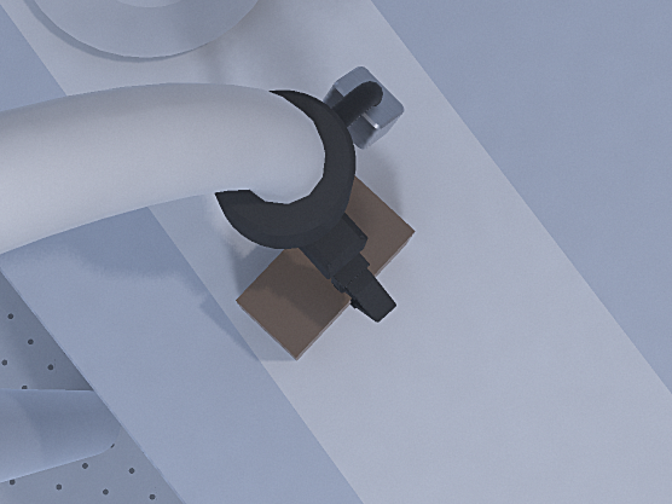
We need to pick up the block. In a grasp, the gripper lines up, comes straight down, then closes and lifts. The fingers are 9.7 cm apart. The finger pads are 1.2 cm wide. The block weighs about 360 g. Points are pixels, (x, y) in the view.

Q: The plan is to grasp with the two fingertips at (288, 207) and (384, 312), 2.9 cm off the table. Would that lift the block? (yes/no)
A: yes
